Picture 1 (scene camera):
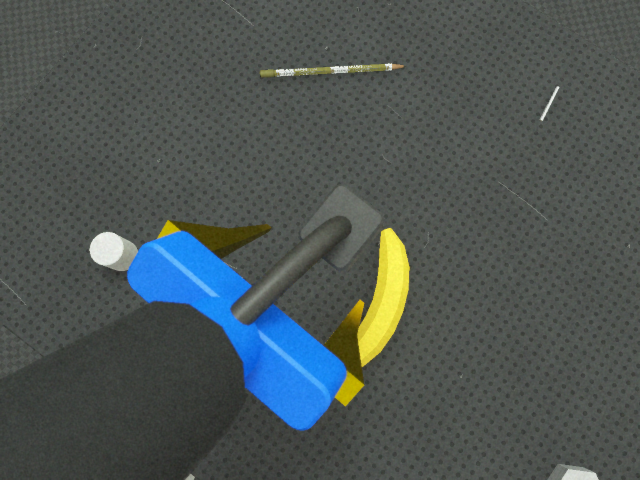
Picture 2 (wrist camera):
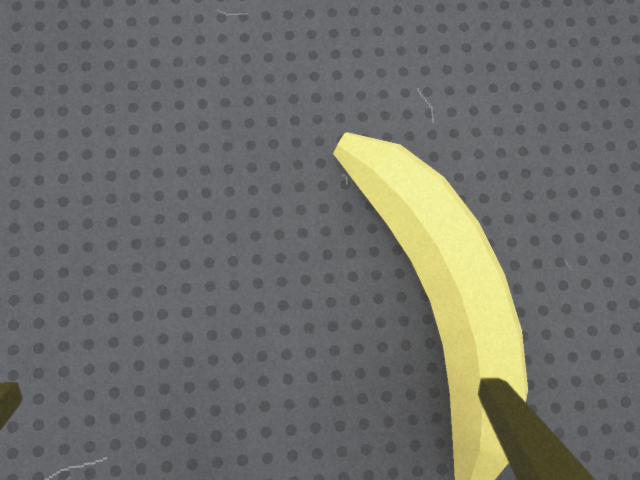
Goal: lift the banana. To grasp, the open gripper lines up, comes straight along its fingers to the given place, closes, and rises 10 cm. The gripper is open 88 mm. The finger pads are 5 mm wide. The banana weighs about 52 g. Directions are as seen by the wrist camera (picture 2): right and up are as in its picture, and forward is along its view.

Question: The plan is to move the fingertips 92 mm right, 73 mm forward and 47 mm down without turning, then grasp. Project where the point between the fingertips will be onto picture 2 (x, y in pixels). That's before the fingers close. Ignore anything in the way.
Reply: (540, 451)

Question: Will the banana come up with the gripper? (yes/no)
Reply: yes
